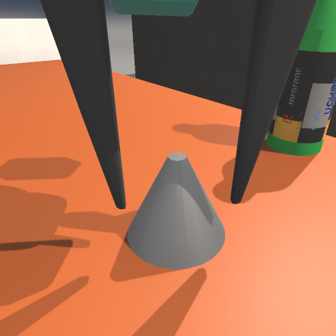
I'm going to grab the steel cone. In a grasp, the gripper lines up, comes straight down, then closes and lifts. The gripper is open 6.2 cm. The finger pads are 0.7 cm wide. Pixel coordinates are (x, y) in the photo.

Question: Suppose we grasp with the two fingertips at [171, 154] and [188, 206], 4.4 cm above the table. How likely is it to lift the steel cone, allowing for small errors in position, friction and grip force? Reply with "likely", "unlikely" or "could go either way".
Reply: could go either way
